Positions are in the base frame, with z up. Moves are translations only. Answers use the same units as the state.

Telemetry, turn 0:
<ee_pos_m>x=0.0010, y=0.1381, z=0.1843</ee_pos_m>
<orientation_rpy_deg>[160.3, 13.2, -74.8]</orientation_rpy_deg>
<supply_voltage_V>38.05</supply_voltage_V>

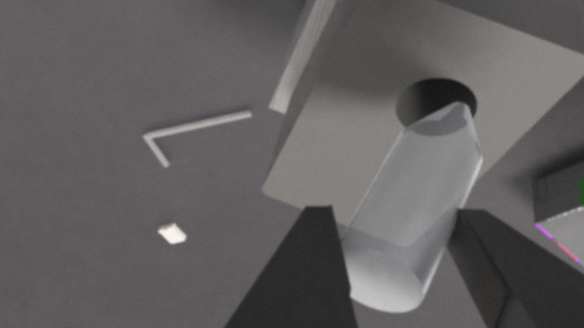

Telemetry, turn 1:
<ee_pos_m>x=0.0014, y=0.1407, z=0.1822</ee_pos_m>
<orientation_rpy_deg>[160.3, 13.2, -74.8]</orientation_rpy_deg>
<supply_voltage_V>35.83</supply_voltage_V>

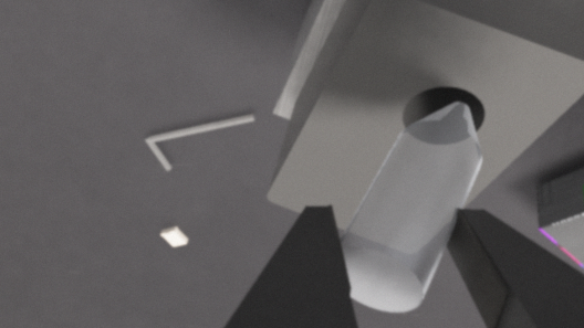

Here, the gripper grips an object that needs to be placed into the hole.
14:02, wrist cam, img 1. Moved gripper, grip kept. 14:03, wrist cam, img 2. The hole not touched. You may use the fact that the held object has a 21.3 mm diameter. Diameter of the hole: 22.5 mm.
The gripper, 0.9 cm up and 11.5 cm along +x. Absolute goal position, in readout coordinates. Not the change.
x=0.1164, y=0.1407, z=0.1912
